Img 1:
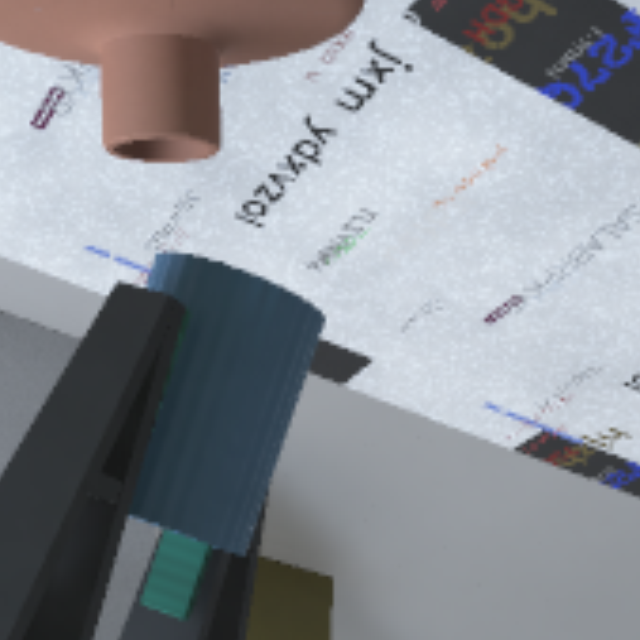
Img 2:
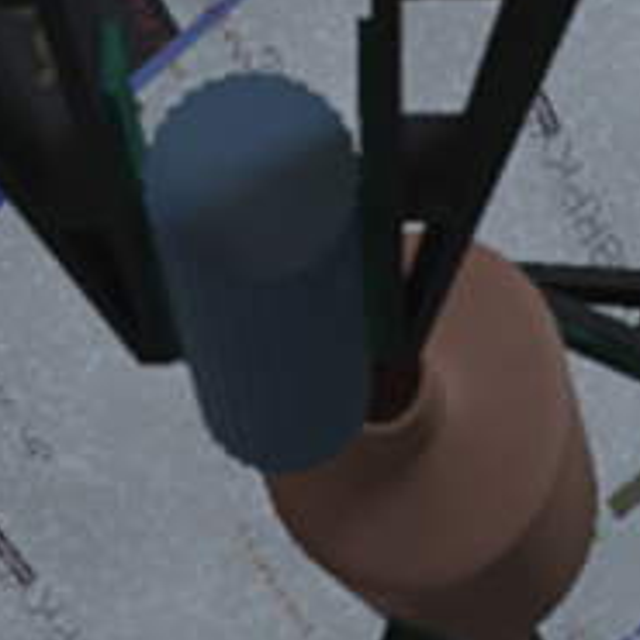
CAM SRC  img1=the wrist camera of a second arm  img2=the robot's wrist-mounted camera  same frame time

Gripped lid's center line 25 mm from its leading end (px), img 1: (166, 512)
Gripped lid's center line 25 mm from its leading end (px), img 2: (253, 193)
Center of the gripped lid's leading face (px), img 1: (240, 289)
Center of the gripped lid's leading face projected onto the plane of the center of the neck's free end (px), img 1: (238, 161)
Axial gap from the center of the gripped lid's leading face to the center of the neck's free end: 12.8 mm
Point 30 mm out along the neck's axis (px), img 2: (301, 252)
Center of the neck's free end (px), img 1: (162, 150)
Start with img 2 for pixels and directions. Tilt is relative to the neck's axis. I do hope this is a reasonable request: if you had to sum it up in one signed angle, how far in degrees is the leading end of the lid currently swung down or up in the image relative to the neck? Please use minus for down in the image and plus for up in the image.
-16.4°
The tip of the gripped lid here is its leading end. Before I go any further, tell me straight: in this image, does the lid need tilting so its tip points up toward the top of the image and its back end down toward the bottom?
Yes
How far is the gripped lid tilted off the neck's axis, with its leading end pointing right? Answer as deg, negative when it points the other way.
-12.3
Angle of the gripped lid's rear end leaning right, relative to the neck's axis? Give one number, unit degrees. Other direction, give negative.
+12.3
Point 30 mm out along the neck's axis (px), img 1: (172, 454)
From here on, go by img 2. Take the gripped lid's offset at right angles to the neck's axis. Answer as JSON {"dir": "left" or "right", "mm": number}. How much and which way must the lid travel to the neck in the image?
{"dir": "right", "mm": 7.7}
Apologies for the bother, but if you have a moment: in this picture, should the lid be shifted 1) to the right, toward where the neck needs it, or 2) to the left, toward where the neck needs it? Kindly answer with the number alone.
1
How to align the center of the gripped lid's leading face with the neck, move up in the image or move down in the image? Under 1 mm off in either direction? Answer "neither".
Up
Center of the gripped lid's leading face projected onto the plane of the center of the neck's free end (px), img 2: (319, 430)
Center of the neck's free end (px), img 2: (381, 377)
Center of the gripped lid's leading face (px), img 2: (284, 389)
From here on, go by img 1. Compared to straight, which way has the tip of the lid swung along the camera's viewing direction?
Away from the camera
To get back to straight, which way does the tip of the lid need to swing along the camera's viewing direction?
Toward the camera
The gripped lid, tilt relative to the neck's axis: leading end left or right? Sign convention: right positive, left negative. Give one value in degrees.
+20.3
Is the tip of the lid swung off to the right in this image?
Yes.
